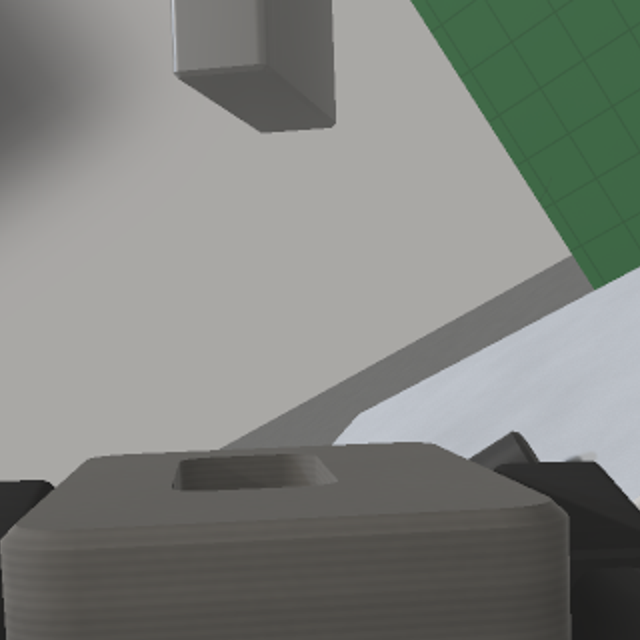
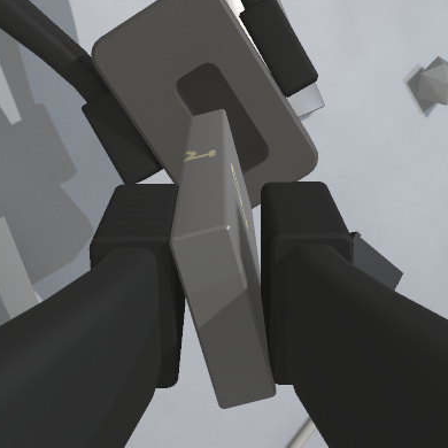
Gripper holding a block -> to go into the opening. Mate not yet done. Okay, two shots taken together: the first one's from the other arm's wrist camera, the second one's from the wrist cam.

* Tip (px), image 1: [262, 105]
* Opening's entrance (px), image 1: [251, 470]
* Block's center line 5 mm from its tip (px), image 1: [259, 42]
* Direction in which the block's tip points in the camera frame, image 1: [0.03, 1.00, 0.08]
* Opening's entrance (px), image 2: [222, 120]
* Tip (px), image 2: [221, 165]
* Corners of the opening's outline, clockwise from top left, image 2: [169, 85], [211, 57], [273, 155], [232, 180]
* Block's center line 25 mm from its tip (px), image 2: [222, 201]
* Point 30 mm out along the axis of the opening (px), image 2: [220, 144]
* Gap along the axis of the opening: 29.3 mm
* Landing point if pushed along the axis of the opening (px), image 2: [223, 139]
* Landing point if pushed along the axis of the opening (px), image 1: [277, 464]
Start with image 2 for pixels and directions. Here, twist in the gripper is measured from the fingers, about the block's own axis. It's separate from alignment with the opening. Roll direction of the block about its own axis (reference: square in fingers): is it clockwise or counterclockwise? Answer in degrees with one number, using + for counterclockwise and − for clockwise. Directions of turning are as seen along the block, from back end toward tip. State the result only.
14
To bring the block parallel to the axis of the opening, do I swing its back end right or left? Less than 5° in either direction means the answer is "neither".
neither
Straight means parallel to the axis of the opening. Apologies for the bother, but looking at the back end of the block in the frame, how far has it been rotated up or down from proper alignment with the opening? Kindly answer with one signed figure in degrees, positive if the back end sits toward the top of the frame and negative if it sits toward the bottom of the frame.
-2°
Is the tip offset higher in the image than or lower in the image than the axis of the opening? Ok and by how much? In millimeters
4.7 mm lower
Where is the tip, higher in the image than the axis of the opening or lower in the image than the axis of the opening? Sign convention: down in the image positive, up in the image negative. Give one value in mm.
4.7
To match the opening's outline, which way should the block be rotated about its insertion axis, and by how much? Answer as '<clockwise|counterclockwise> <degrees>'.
counterclockwise 18
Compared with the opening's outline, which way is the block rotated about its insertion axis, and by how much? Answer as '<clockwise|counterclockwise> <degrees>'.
clockwise 18
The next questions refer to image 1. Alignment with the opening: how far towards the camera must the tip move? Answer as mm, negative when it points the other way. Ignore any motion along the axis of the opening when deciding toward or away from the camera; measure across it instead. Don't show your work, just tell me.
4.2
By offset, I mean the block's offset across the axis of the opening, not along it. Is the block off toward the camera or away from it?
away
